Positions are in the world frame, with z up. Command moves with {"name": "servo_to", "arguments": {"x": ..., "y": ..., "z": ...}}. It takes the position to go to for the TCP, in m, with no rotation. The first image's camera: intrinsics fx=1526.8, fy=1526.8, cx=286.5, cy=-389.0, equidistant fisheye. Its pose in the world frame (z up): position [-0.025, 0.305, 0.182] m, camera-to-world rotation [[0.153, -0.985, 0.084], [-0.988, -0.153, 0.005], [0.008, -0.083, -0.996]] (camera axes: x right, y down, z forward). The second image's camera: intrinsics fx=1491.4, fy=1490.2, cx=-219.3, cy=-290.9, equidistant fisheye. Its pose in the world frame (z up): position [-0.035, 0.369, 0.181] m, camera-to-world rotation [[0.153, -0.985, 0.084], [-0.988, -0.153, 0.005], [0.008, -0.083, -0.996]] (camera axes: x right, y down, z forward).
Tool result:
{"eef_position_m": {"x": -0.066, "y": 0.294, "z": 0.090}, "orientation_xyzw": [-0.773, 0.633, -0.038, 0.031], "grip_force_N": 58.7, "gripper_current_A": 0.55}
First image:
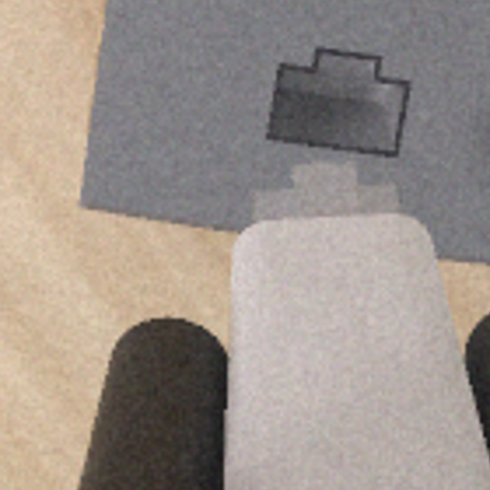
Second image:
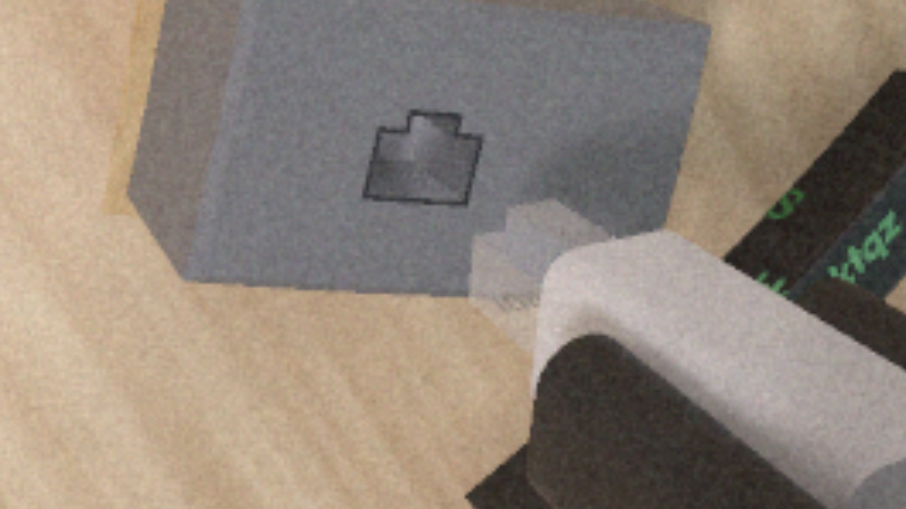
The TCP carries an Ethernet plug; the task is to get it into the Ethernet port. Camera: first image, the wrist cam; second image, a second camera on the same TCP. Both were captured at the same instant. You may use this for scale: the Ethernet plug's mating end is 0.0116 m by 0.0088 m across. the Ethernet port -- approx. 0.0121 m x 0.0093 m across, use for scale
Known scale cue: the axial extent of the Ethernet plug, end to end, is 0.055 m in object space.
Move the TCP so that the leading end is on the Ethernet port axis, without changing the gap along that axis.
{"name": "servo_to", "arguments": {"x": -0.066, "y": 0.292, "z": 0.090}}
